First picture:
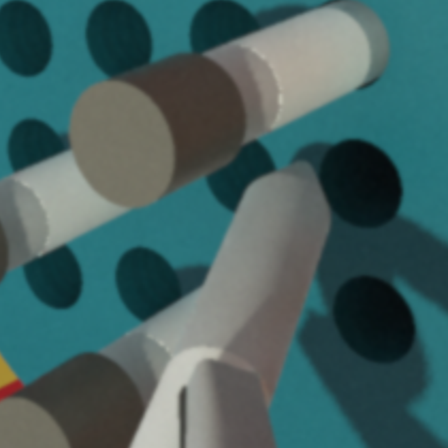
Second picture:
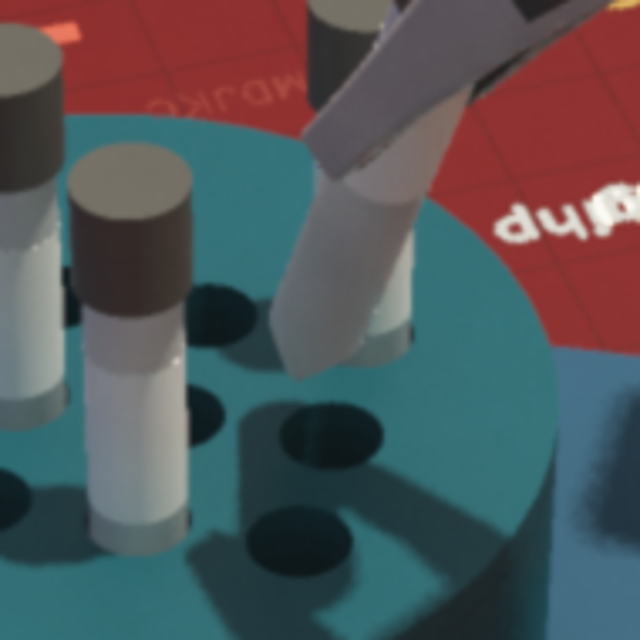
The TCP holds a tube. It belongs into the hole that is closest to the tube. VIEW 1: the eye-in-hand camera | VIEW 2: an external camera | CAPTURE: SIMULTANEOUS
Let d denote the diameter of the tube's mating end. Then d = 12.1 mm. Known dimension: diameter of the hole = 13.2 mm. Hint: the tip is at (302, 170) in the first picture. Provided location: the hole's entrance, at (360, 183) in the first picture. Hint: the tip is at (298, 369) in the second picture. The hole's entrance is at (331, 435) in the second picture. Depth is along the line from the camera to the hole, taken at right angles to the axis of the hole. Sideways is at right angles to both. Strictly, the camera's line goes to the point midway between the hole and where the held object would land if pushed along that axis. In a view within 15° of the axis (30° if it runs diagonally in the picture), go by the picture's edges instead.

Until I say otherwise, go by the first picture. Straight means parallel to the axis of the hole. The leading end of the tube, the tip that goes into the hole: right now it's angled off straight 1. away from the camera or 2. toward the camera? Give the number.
1
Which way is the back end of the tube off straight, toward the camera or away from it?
Toward the camera, by 6°.
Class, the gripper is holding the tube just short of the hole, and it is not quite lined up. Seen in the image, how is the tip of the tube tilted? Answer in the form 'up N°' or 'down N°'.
up 21°
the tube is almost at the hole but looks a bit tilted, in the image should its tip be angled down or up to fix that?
its tip should be angled down.
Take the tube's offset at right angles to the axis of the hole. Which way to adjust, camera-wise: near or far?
Near.
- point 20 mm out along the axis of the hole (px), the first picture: (288, 228)
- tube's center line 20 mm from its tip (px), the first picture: (270, 252)
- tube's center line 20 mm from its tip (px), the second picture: (333, 283)
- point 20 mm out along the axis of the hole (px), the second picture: (332, 310)
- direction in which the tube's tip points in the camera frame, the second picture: [-0.14, 0.42, 0.90]
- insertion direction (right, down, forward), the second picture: [0.06, 0.69, 0.72]
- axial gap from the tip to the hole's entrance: 6.9 mm
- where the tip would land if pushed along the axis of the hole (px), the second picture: (297, 412)
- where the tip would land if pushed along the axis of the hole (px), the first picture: (326, 156)
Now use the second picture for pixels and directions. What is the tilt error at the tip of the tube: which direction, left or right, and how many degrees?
Left, 12°
